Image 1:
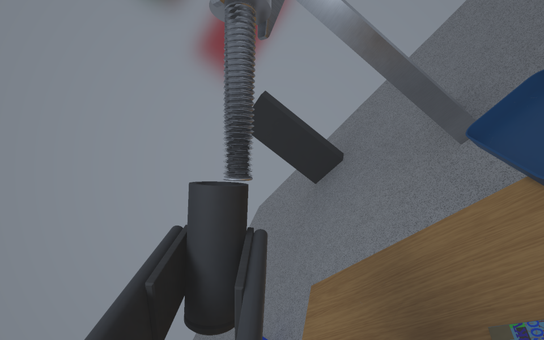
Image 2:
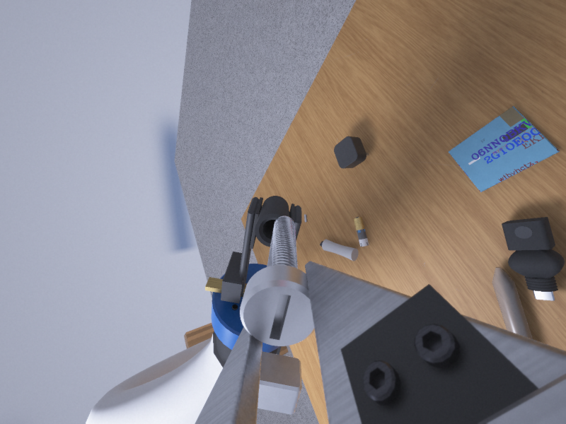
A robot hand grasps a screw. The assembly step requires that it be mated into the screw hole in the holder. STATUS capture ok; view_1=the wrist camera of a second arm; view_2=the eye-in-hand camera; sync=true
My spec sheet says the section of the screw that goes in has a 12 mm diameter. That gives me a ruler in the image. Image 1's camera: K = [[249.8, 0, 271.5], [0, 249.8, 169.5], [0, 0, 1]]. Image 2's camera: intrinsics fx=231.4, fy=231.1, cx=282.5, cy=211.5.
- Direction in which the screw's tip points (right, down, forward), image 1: [-0.02, 1.00, 0.04]
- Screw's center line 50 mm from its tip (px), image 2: (282, 273)
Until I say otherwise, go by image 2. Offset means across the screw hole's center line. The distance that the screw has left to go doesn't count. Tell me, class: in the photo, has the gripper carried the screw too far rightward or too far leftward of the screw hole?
It has carried it too far rightward.
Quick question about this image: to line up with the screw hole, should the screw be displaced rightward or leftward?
It should be displaced leftward.
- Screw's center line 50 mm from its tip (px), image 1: (239, 46)
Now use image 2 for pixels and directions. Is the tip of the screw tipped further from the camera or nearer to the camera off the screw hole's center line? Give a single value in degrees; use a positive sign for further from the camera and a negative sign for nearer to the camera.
-1
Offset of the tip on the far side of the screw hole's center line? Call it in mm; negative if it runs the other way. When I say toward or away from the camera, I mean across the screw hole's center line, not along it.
-4
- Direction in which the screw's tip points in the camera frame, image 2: [0.02, -0.30, 0.95]
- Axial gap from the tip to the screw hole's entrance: 1 mm
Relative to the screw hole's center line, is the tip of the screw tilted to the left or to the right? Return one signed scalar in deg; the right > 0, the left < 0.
1
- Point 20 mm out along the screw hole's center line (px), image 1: (221, 128)
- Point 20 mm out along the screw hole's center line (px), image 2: (271, 245)
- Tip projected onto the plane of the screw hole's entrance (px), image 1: (237, 183)
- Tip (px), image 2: (284, 225)
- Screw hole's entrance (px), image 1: (219, 183)
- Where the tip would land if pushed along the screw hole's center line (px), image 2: (284, 224)
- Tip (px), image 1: (237, 179)
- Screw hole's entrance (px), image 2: (272, 230)
